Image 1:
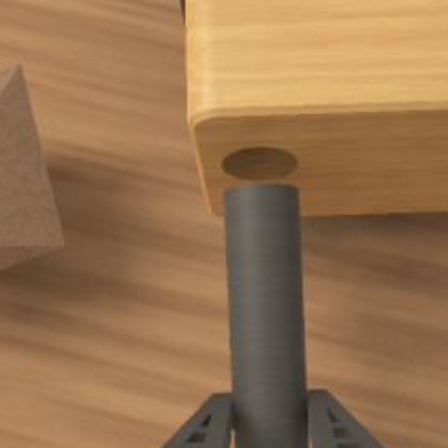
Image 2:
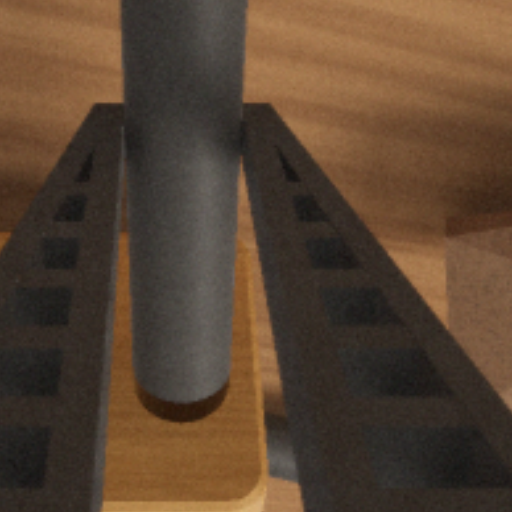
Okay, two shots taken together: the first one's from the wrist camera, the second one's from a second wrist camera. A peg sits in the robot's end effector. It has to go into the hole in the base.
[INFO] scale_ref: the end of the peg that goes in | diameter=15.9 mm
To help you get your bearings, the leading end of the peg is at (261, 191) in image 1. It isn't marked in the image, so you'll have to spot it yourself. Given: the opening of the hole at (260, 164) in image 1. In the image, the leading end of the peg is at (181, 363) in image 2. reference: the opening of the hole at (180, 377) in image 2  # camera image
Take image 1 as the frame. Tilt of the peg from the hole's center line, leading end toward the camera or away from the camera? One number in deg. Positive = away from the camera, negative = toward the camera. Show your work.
If it were straight, the peg would be seen about 67° from end-on
It's seen about 79° from end-on
Its rear end leans 79 - 67 = 12° away from the camera, so its leading end points toward the camera
=> -12
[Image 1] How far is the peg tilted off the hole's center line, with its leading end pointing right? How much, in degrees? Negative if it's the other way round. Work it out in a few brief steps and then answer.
Leading end at (261, 191)
50 mm back along its center line: (271, 430)
If it were straight, that would be at (269, 429)
The difference has a component of 2.1 px right
At about 4.89 px/mm, that's 2.1 / 4.89 = 0.4 mm
Its rear end leans asin(0.4 / 50) = 0° that way
=> 0
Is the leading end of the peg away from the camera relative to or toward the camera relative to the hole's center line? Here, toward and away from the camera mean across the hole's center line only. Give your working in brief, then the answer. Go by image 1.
Image 1: leading end at (261, 191), hole at (260, 164)
Image 2: leading end at (181, 363), hole at (180, 377)
Let g be the gap along the axis, d the offset away from image 1's camera, and s the offset to the right in image 1
s ≈ 0.0 mm
In image 1 it looks 5.4 mm out along the axis: 0.91 g + 0.42 d = 5.4
In image 2 it looks 2.2 mm out along the axis: 0.48 g + 0.87 d - 0.03 s = 2.2
Solving: g = 6.4 mm, d = -1.0 mm
=> toward
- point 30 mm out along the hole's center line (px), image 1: (264, 302)
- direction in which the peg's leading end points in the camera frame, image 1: [-0.04, -1.00, -0.04]
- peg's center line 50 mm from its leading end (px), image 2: (183, 106)
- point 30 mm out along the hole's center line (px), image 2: (183, 274)
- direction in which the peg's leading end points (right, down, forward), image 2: [0.01, 0.82, 0.58]
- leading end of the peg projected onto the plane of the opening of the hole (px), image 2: (180, 383)
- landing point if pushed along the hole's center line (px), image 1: (260, 162)
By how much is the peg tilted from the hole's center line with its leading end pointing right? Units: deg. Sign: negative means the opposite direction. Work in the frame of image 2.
1
